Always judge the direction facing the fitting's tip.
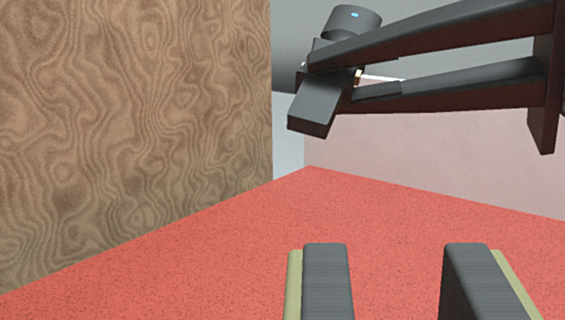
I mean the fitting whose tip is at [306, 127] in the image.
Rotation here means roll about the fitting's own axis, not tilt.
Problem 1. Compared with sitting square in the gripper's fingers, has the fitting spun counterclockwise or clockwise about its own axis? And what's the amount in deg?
Clockwise, 15 degrees
